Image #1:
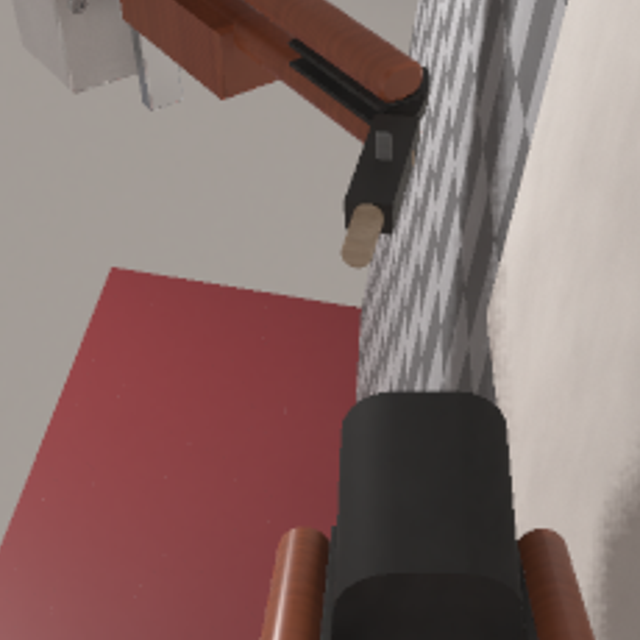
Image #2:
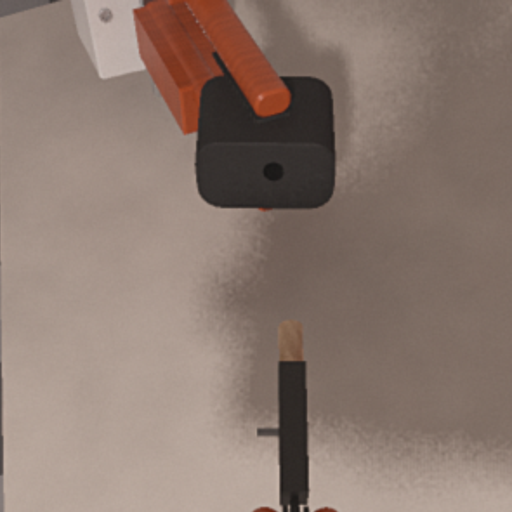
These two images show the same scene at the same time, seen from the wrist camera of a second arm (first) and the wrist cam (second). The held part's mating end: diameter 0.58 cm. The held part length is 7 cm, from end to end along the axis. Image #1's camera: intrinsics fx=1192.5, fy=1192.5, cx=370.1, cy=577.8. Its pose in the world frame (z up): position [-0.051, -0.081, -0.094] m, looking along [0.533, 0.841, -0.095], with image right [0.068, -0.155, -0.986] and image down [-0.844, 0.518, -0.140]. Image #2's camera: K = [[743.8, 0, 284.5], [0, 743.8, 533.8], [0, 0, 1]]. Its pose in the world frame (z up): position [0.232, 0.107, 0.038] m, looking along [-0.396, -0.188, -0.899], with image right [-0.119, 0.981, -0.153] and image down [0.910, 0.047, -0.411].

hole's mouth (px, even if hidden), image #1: (405, 508)
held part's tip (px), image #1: (356, 255)
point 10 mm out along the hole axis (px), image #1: (404, 458)
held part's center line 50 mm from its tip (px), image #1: (401, 116)
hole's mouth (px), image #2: (273, 171)
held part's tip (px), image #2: (290, 326)
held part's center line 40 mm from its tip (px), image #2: (293, 480)
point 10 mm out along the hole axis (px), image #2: (273, 195)
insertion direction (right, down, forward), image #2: [0.00, -0.89, 0.45]
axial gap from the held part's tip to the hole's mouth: 6.66 cm
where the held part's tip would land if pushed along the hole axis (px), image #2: (289, 145)
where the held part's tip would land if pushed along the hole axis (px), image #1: (346, 528)
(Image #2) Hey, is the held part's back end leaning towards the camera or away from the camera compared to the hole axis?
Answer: away
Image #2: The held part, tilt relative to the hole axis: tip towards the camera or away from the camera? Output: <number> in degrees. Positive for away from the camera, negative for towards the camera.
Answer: -10
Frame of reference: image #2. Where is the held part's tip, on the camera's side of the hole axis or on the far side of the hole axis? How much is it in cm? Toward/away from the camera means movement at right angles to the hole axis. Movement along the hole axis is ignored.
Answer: camera's side, 0.85 cm
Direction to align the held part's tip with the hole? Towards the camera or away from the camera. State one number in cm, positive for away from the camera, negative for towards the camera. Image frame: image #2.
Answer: 0.85
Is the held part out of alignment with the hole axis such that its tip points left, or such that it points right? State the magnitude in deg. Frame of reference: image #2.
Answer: left, 1 degree
